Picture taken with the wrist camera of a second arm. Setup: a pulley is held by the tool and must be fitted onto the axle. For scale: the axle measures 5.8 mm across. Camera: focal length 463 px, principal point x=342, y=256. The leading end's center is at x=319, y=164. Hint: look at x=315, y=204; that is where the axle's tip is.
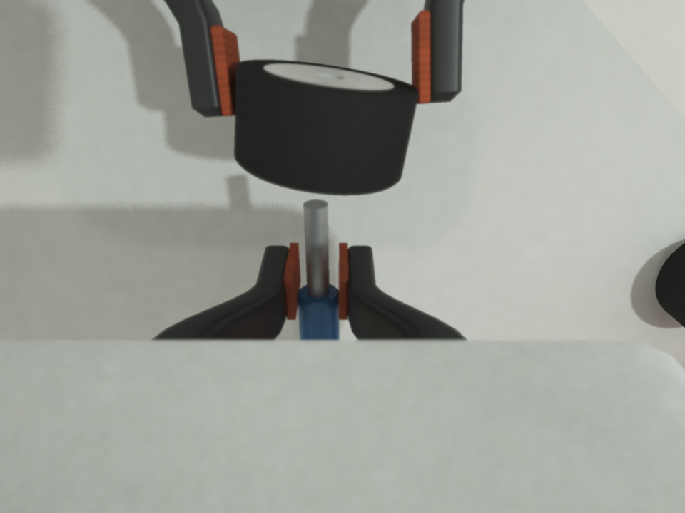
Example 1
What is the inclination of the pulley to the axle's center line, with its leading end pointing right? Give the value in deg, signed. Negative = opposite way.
-8

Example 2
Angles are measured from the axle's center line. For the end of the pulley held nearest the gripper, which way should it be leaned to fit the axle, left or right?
left

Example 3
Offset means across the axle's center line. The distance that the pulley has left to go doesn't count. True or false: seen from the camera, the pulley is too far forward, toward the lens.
False

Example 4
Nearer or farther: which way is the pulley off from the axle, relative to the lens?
Farther

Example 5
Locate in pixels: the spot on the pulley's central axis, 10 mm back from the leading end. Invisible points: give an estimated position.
x=324, y=121

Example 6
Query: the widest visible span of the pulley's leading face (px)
168 px

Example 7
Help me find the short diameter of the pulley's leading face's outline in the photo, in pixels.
52 px

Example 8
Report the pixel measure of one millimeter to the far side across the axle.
1.6

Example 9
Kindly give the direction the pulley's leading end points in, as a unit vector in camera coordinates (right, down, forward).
[-0.14, 0.87, 0.47]

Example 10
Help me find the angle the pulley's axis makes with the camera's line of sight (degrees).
72°

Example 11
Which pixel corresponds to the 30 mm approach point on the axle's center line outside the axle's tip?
x=311, y=67

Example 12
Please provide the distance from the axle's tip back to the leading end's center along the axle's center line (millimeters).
8.8 mm

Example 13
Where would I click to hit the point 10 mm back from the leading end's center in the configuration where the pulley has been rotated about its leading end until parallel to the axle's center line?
x=317, y=120

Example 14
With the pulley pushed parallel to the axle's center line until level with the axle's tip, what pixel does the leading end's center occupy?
x=319, y=200

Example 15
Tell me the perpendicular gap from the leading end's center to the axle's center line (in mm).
2.3 mm
